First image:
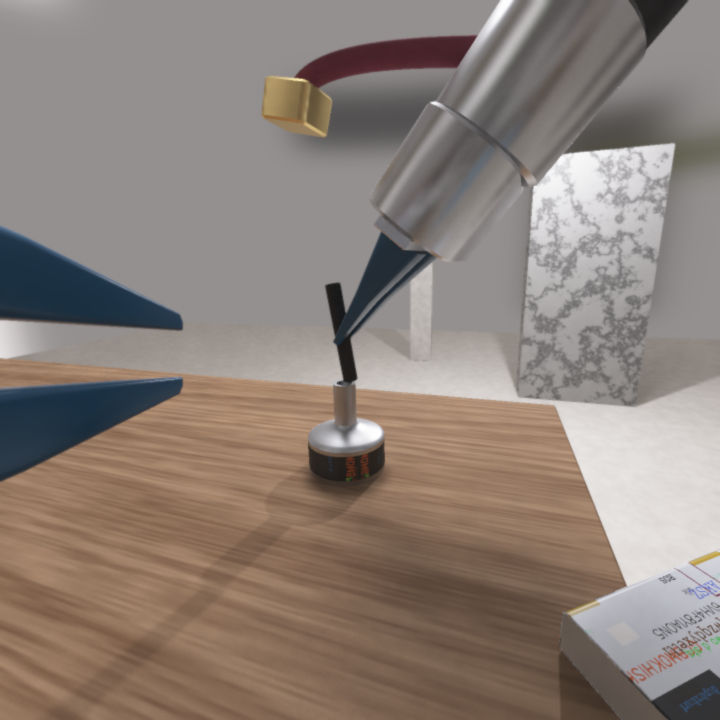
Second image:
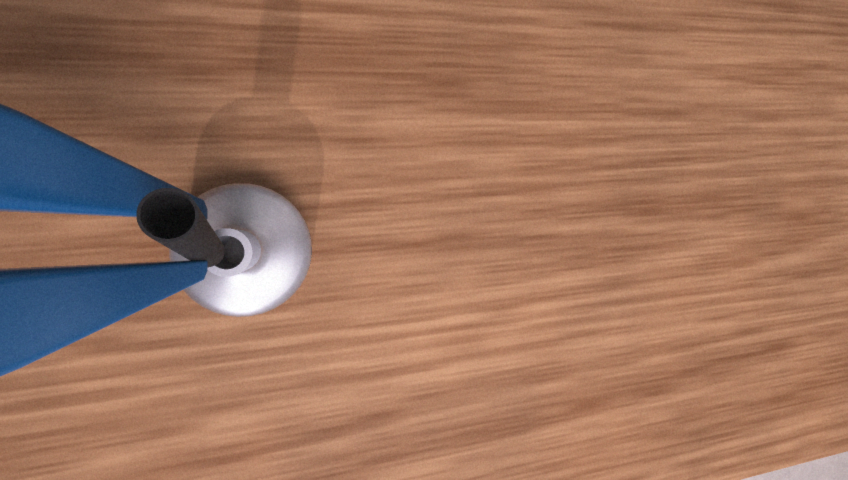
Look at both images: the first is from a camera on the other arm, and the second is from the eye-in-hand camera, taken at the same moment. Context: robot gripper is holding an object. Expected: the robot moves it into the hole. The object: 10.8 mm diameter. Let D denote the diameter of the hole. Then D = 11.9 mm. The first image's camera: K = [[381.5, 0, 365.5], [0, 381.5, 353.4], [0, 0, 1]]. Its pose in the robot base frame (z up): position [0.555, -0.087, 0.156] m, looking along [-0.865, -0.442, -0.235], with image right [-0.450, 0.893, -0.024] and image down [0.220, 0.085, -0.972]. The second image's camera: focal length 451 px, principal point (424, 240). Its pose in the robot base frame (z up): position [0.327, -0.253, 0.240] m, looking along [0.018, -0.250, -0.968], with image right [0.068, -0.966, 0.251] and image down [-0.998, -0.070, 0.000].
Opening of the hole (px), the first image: (344, 382)
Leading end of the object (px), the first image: (350, 379)
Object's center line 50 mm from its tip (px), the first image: (338, 313)
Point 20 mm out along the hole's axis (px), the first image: (343, 356)
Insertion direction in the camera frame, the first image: [0.02, 0.97, 0.23]
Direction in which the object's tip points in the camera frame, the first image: [0.16, 0.94, 0.31]
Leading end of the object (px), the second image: (207, 251)
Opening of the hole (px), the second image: (226, 252)
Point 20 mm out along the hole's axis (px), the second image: (215, 254)
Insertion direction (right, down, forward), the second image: [-0.25, 0.00, 0.97]
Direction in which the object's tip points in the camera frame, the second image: [-0.34, 0.13, 0.93]
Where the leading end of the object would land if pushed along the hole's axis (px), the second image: (209, 251)
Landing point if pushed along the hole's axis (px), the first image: (350, 383)

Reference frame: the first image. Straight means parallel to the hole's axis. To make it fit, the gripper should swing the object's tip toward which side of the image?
Left

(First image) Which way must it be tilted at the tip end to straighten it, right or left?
left

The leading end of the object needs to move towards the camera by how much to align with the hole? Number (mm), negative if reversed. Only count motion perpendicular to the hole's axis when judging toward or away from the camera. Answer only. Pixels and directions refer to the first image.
-2.8

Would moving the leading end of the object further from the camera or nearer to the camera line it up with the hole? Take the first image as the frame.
Further

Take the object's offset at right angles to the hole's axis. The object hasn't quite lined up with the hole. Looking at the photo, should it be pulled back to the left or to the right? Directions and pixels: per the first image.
It should be pulled back to the left.

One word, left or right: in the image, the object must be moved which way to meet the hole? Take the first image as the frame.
left

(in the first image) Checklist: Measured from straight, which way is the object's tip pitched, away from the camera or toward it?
The tip is pitched 4° away from the camera.

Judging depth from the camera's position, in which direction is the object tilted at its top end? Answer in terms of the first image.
Toward the camera's position

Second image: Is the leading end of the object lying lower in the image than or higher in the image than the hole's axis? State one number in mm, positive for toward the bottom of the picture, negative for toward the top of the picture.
-0.5
